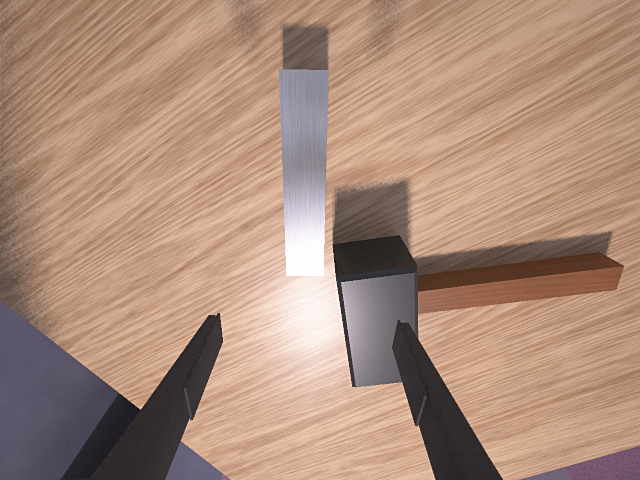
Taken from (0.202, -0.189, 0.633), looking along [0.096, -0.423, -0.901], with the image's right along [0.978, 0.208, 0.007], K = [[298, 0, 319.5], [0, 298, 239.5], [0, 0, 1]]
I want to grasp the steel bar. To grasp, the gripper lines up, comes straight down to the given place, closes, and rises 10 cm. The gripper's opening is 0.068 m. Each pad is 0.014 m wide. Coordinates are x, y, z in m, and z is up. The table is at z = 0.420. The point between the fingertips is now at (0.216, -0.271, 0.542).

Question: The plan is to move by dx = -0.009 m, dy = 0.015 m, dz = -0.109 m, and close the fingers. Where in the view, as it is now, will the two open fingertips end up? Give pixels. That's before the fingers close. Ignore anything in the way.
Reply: (255, 200) and (352, 204)

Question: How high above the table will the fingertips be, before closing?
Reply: 0.013 m

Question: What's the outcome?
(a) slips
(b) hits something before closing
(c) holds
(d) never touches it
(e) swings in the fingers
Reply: c
